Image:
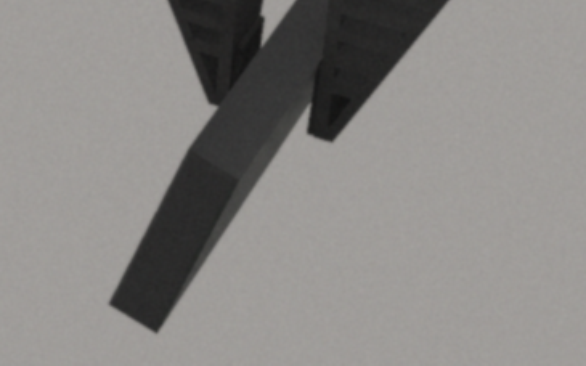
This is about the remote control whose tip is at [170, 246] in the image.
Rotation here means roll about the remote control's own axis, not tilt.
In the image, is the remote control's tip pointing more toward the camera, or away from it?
toward
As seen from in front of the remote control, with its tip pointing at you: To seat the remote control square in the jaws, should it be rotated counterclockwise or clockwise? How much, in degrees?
counterclockwise, 16 degrees
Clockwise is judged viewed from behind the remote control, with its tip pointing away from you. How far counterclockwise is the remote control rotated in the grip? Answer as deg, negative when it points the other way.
16
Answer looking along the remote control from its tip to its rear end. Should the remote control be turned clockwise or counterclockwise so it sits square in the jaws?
counterclockwise
